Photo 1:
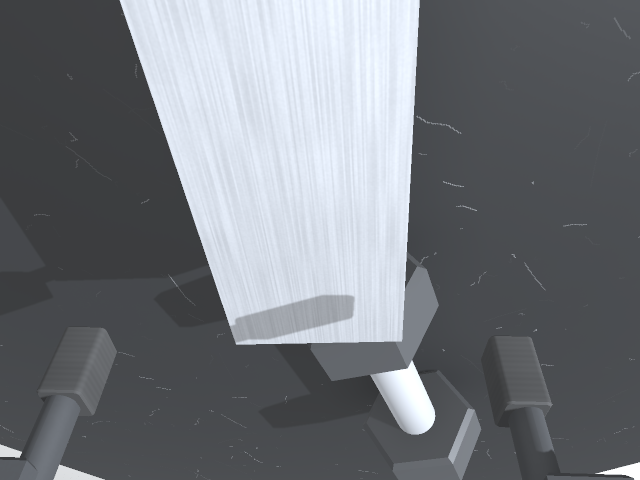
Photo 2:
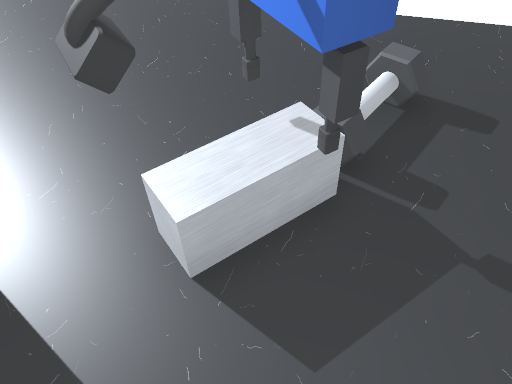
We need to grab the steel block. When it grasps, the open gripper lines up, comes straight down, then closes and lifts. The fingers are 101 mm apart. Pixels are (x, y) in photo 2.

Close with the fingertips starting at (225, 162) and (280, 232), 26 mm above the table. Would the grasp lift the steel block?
No.
